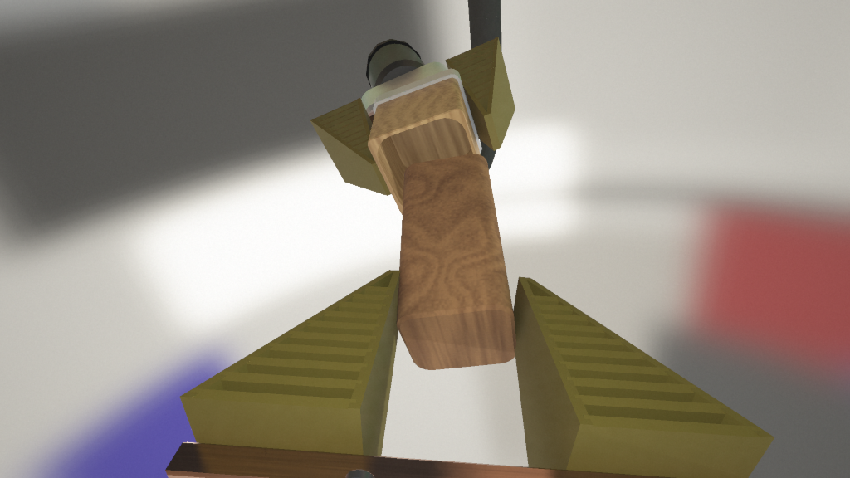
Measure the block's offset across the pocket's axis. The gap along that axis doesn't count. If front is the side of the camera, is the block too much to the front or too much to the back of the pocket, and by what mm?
Too much to the back, 1 mm.
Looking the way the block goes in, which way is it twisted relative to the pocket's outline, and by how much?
Clockwise, 9°
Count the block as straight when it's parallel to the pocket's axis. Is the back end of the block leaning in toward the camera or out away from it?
away
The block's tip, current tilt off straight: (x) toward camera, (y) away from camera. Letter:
x
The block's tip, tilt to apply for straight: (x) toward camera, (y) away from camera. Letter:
y
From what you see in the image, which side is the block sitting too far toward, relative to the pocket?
The right
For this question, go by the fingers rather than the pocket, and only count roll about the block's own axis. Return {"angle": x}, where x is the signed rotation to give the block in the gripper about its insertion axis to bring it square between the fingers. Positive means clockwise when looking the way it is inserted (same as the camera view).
{"angle": 12}
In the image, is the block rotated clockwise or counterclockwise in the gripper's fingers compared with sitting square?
counterclockwise
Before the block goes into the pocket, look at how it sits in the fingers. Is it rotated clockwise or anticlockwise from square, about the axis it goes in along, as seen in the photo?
It's rotated anticlockwise from square.
